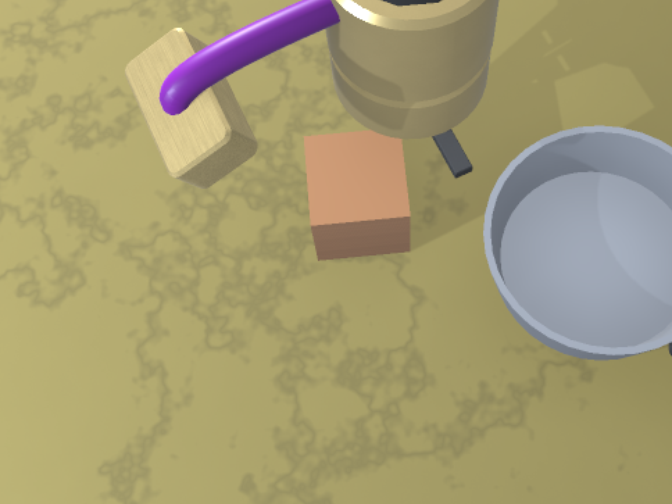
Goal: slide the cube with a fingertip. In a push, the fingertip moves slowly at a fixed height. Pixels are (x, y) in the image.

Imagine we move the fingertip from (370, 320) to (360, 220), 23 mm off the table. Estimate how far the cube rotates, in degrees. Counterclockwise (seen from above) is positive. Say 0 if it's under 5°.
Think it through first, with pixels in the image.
In the image, it goes mostly up.
The center of mass is at (358, 195).
The push's line passes through the center of mass.
Pushing up, through the center of mass, slides it with almost no turn.
Answer: 0
